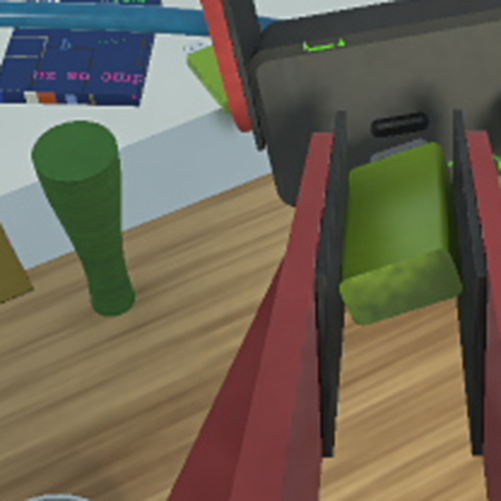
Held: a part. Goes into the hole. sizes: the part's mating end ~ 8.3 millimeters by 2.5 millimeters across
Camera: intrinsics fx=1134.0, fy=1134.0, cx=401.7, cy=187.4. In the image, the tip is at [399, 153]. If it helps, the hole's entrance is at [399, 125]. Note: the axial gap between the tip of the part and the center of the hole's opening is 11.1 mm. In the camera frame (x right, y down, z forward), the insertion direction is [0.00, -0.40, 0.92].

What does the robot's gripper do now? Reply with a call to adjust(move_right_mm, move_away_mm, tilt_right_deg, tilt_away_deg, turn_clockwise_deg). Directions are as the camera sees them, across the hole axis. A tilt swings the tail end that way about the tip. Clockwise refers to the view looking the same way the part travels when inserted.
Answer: adjust(0.0, 0.0, 0, 0, 10)
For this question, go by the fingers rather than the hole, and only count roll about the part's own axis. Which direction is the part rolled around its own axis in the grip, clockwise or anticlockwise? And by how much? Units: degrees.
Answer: anticlockwise, 20 degrees
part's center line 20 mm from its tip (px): [400, 217]
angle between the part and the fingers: 0 degrees
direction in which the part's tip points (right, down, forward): [-0.01, -0.40, 0.92]
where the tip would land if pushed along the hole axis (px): [399, 124]
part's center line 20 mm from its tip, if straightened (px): [399, 217]
